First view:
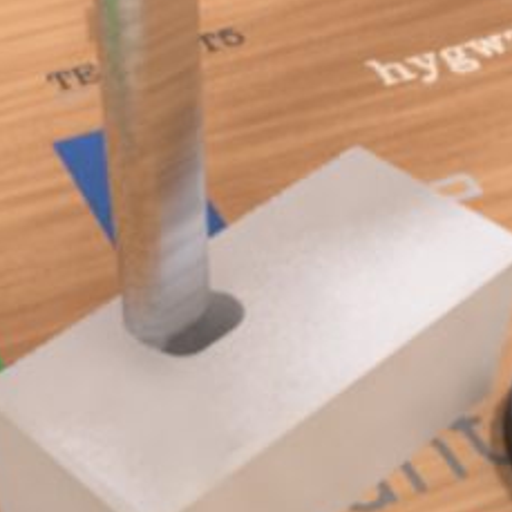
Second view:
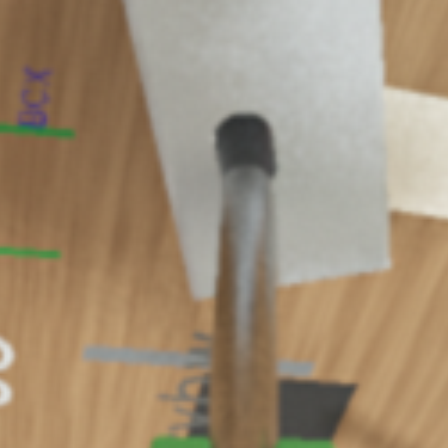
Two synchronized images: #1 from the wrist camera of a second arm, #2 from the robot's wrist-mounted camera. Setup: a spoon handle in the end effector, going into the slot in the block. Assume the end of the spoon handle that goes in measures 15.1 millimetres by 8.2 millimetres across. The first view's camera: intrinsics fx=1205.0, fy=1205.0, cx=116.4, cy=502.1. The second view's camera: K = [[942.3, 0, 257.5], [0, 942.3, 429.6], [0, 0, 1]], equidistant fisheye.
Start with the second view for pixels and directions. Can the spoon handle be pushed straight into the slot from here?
No. Tilt the spoon handle's rear end 7° right and 2° to the far side, pivoting on its leading end. Shift the spoon handle 6.1 mm to the near side. Then guide it straight in.
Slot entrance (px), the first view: [197, 323]
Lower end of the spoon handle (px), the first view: [168, 332]
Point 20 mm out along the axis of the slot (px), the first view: [199, 221]
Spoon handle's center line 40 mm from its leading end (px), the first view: [151, 88]
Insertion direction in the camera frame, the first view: [0.04, 0.61, 0.79]
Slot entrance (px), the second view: [246, 153]
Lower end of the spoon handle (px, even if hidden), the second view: [250, 188]
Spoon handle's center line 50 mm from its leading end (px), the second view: [244, 407]
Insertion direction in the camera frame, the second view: [-0.11, -0.78, 0.62]
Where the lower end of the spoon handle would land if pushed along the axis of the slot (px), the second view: [249, 181]
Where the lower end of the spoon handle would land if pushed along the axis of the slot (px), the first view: [168, 341]

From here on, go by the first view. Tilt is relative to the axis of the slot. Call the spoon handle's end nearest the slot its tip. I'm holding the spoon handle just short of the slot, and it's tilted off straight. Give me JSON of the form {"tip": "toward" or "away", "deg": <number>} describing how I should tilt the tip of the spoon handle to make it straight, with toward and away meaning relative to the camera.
{"tip": "away", "deg": 6}
